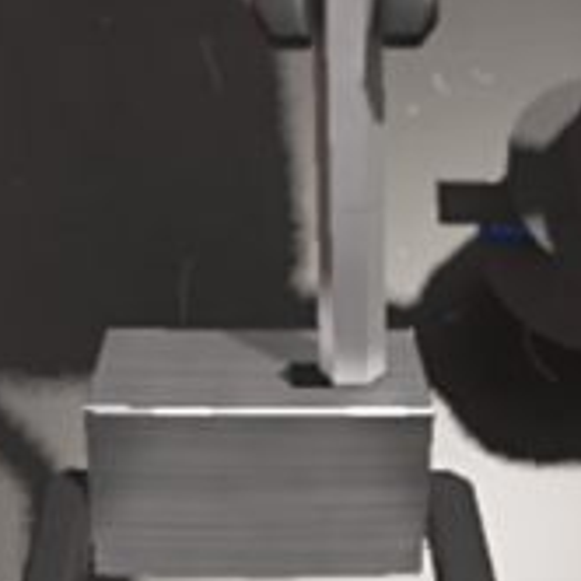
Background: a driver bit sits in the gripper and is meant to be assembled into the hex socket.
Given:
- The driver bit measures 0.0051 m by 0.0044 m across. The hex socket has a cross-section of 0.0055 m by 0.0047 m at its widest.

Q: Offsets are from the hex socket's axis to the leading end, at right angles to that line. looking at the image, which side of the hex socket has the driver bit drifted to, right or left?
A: right
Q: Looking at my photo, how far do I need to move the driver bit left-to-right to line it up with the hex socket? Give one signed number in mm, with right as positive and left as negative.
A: -3 mm
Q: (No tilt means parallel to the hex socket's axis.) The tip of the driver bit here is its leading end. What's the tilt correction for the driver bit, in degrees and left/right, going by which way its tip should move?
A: 2.3° left
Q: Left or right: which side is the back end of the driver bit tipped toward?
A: Left
